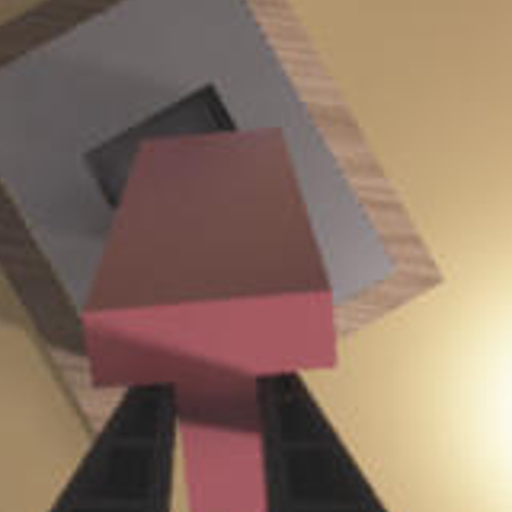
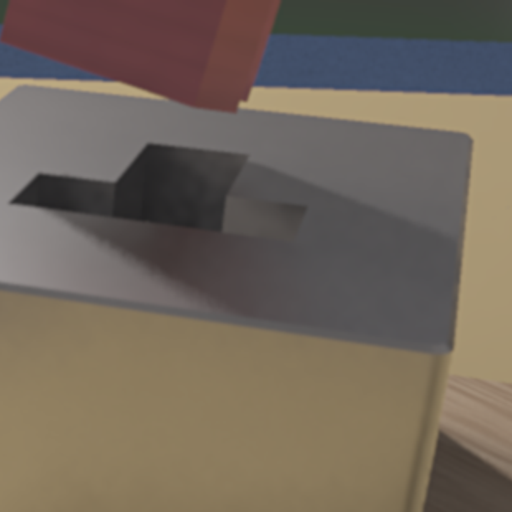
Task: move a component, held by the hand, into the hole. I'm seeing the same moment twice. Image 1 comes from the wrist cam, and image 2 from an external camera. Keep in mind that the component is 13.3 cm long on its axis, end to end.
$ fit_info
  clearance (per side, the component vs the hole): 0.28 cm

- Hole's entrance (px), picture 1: (183, 183)
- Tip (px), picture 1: (217, 200)
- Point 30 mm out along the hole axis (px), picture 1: (186, 184)
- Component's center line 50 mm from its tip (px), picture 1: (218, 254)
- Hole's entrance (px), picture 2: (174, 182)
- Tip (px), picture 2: (158, 83)
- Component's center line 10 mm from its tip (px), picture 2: (175, 24)
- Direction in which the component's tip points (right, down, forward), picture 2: [-0.25, 0.91, 0.34]
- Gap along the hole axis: 14 mm
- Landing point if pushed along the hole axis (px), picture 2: (150, 164)
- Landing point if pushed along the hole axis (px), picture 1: (214, 199)
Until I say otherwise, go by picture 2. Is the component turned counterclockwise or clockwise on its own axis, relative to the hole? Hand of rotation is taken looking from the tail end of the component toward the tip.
Clockwise
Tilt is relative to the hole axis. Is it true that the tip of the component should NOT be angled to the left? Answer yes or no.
yes
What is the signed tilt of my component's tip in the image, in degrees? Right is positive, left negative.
-12°
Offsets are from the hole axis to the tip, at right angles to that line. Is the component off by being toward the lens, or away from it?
Away from the lens, 10 mm.
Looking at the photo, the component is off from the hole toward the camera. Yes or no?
No
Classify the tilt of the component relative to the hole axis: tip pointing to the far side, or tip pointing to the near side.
Near side
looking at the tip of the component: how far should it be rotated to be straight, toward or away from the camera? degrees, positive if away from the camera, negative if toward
+9°
